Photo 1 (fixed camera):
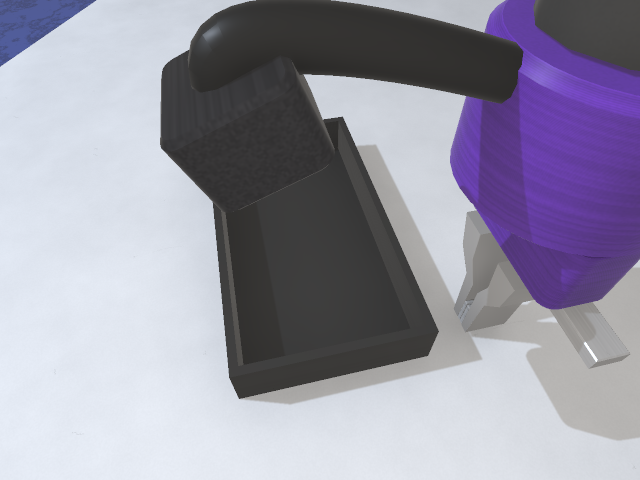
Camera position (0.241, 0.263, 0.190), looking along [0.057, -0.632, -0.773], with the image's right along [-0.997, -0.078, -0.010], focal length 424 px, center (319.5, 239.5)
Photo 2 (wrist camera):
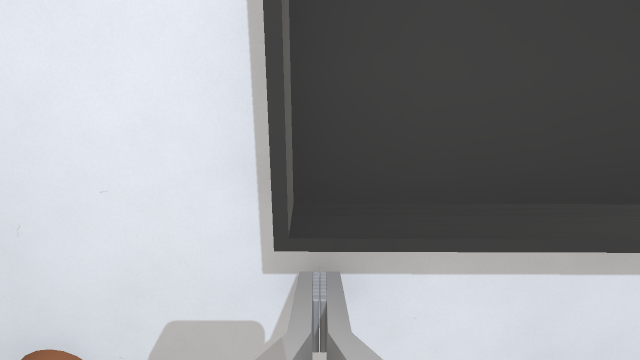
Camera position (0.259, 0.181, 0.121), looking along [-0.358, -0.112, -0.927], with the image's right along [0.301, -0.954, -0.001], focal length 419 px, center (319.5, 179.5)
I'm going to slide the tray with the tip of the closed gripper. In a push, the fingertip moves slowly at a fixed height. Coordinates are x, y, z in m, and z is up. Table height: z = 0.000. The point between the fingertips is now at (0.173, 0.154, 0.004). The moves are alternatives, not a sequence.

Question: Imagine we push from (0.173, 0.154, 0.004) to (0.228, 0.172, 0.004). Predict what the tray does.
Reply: It slides, and turns clockwise by about 20° (seen from above).

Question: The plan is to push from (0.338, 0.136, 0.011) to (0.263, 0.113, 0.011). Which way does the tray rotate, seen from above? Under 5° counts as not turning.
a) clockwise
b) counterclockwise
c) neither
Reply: c

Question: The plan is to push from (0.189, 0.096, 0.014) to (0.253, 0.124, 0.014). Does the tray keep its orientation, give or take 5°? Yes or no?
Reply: No

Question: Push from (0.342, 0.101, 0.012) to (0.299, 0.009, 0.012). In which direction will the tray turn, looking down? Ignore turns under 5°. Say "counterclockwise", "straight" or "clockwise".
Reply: clockwise
